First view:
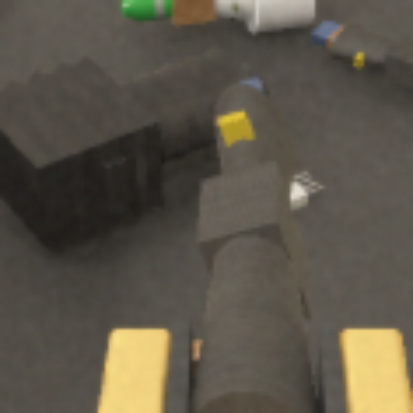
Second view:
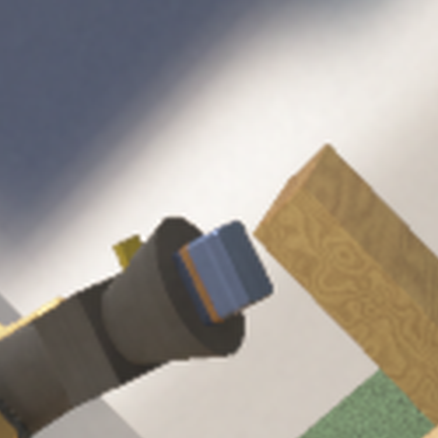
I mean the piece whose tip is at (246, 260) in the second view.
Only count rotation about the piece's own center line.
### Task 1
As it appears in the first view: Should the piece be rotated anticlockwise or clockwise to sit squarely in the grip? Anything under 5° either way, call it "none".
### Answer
Clockwise
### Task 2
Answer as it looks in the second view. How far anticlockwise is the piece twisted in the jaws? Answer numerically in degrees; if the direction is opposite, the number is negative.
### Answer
-17
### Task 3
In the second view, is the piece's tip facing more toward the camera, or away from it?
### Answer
Toward
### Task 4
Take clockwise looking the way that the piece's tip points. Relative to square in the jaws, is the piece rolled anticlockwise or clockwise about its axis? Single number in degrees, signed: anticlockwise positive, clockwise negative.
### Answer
+17
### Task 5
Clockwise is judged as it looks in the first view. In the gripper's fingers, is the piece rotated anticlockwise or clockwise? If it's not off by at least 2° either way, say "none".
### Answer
Anticlockwise
